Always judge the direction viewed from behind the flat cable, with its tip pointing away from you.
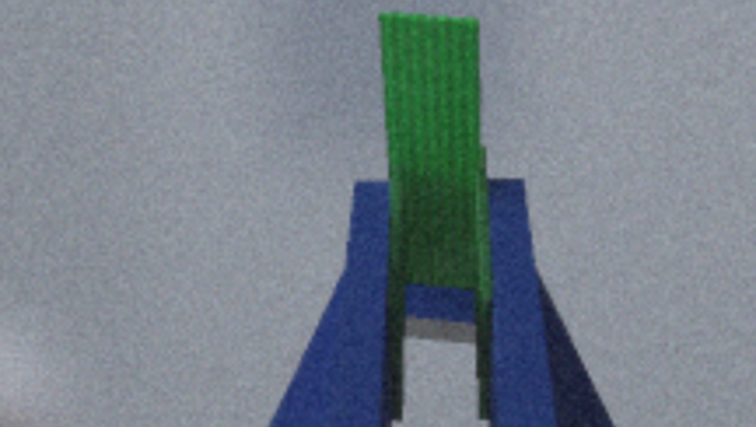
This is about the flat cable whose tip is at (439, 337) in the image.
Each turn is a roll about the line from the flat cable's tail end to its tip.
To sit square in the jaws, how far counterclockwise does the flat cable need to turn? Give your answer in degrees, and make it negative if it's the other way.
10
